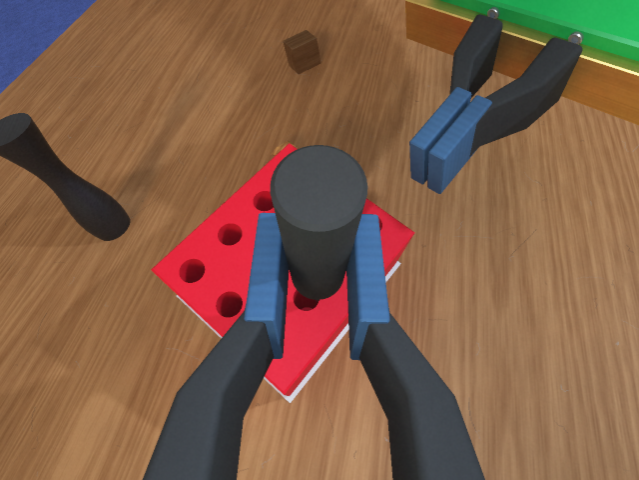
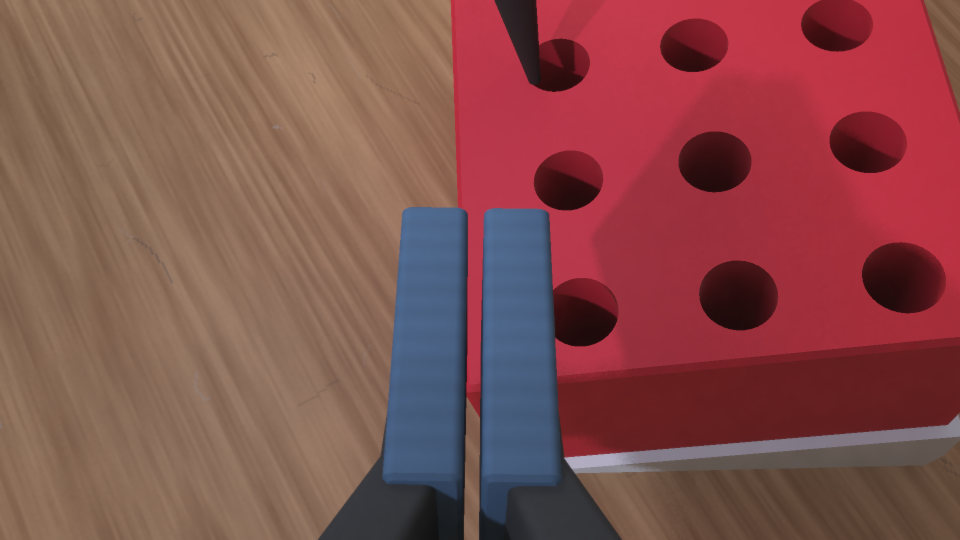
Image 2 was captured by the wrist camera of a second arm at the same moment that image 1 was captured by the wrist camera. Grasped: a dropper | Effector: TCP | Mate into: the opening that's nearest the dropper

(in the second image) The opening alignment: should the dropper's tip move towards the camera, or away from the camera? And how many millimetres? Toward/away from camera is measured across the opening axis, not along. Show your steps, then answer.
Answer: The second image: tip at x=534, y=79, opening at x=557, y=64
The first image: tip at x=317, y=299, opening at x=306, y=298
Let g be the gap along the axis, d the offset away from the second image's camera, and s the offset to the right in the second image
s ≈ -4.6 mm
In the second image it looks -1.9 mm out along the axis: 0.62 g + 0.79 d + 0.02 s = -1.9
In the first image it looks -0.8 mm out along the axis: 0.25 g - 0.75 d + 0.61 s = -0.8
Solving: g = 0.3 mm, d = -2.6 mm
Answer: Away, 2.6 mm

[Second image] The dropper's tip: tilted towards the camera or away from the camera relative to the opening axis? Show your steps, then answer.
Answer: Tip at x=534, y=79
10 mm back along its center line: x=526, y=43
If it were straight, that would be at x=527, y=45
The difference has a component of 2.4 px away from the camera
At about 4.51 px/mm, that's 2.4 / 4.51 = 0.5 mm
Its tail end leans asin(0.5 / 10) = 3° that way, so its tip points towards the camera
Answer: Towards

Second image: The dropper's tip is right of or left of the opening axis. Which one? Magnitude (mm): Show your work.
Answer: Tip at x=534, y=79, opening at x=557, y=64
Gap along the axis ≈ 0.2 mm
Pushed straight in, it lands at x=534, y=80
Its miss has a component of 24.8 px left
Scale that way ≈ 5.43 px/mm
Offset = 24.8 / 5.43 = 4.6 mm
Answer: Left, 4.6 mm
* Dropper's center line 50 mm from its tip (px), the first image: x=317, y=269
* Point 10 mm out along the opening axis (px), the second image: x=551, y=29
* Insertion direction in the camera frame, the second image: [0.18, 0.42, 0.89]
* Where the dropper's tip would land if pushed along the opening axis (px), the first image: x=317, y=299

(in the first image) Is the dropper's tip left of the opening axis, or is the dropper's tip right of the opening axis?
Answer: Right
